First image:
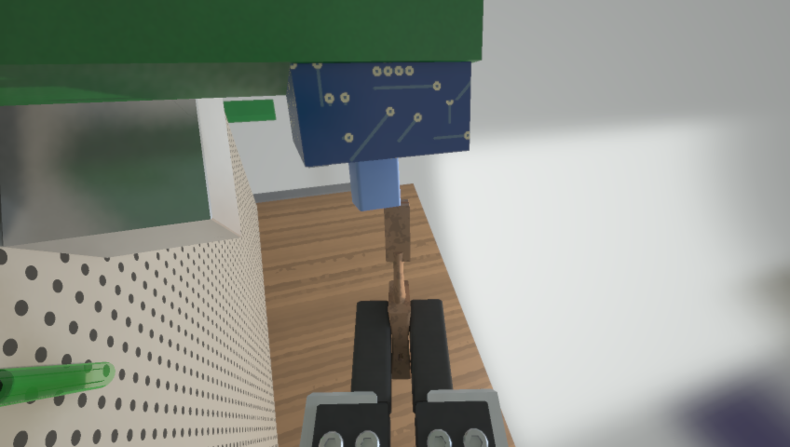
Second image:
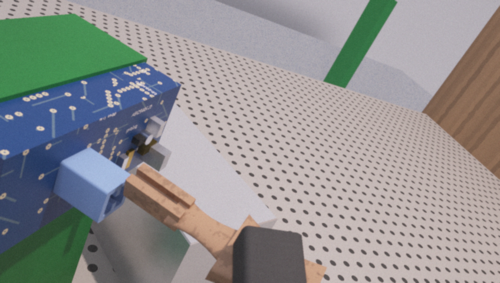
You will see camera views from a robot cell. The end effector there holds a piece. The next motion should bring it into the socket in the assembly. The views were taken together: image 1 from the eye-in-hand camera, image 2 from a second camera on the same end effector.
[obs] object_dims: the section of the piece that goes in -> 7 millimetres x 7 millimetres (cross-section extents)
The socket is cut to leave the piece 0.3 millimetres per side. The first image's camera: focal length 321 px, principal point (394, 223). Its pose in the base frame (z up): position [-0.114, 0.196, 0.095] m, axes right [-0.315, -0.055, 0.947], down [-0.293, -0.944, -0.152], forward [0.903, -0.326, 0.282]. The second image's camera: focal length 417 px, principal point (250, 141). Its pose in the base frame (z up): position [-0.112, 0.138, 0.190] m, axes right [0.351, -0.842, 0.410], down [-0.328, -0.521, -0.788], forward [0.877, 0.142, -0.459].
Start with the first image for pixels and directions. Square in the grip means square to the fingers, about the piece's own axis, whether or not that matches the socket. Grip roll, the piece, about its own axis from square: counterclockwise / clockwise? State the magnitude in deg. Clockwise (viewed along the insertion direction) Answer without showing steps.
0 degrees
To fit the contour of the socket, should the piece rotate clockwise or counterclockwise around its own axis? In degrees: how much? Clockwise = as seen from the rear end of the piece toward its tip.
Clockwise, 18 degrees
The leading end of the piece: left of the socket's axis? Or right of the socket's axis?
Right
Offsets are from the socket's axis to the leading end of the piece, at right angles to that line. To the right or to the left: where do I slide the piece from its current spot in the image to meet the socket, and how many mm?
To the left, 6 mm
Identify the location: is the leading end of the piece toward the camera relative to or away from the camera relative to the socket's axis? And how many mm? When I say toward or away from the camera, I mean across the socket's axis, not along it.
Away, 4 mm
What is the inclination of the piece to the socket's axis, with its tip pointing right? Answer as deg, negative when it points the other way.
+2
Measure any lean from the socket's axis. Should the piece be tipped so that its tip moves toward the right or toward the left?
Its tip should move toward the left.
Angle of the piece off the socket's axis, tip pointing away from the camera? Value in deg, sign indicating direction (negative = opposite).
+1
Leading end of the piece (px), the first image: (396, 202)
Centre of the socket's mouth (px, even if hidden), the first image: (375, 203)
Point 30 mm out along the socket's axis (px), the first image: (383, 301)
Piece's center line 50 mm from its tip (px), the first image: (400, 350)
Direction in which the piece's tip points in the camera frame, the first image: [-0.03, -0.95, -0.32]
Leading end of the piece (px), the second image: (133, 178)
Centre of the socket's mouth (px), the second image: (116, 199)
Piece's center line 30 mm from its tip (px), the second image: (230, 246)
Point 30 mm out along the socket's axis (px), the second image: (213, 265)
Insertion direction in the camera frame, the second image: [-0.84, -0.52, 0.14]
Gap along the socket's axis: 1 mm
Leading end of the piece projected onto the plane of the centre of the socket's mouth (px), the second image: (129, 176)
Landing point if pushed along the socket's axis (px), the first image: (396, 198)
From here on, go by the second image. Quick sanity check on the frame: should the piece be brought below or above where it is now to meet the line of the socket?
Below
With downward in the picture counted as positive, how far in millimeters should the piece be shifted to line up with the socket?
+7 mm
